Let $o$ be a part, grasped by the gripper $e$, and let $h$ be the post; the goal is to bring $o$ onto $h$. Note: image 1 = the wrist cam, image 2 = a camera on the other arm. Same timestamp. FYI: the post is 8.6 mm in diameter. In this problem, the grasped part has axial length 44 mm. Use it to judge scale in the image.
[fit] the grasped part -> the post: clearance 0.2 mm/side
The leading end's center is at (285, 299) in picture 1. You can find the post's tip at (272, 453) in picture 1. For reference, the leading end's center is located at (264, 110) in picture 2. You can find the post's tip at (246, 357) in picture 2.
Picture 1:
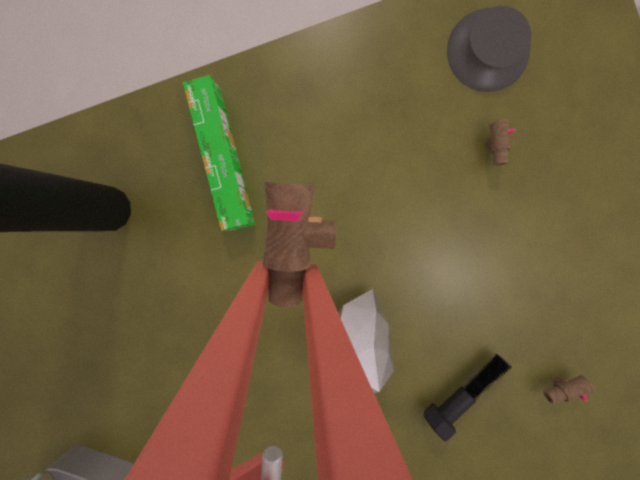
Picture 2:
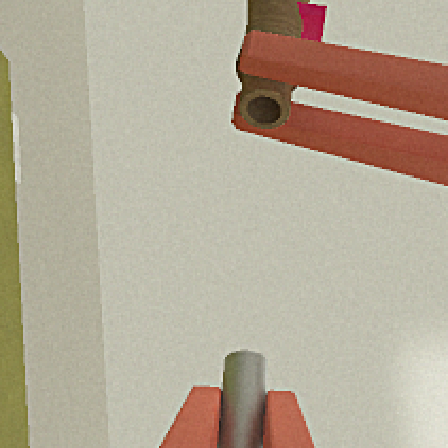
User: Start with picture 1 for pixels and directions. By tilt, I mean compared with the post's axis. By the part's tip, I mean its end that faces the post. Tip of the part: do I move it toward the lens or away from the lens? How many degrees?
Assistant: Toward the lens, 2.0°
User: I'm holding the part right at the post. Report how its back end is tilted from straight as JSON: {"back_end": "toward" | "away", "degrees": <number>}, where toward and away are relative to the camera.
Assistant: {"back_end": "toward", "degrees": 2.0}
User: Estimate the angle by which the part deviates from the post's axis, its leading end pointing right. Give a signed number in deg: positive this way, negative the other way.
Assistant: 1.2
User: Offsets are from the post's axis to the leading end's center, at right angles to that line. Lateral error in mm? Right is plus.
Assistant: 2 mm
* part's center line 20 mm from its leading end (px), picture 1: (287, 249)
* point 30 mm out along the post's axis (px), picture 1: (276, 391)
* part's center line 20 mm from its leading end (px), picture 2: (271, 56)
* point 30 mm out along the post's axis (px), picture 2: (255, 234)
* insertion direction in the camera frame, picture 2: [-0.04, 0.90, -0.44]
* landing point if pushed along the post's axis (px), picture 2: (246, 360)
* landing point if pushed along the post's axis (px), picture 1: (276, 453)
